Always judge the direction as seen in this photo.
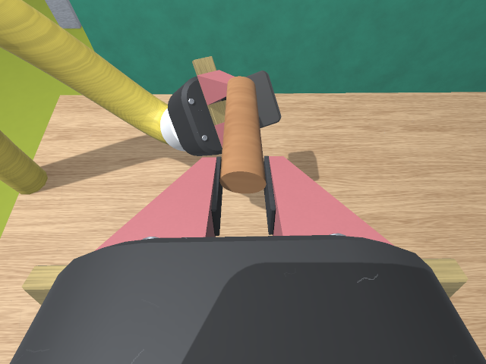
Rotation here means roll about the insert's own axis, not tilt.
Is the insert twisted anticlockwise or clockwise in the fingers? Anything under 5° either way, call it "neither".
clockwise
